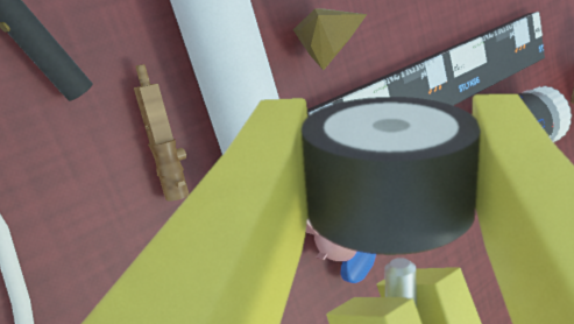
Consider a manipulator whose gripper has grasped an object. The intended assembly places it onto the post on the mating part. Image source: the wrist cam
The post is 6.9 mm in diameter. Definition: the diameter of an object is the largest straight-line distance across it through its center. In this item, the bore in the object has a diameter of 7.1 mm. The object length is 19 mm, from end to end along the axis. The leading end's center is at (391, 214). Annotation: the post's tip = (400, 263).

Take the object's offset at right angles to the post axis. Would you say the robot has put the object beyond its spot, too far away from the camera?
No
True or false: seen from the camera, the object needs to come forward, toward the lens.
False
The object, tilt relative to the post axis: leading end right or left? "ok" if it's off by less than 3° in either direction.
ok
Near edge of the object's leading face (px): (392, 257)
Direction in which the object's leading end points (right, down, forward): [-0.01, 0.86, 0.51]
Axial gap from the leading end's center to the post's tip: 15.3 mm
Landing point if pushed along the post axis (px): (393, 277)
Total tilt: 1.2°
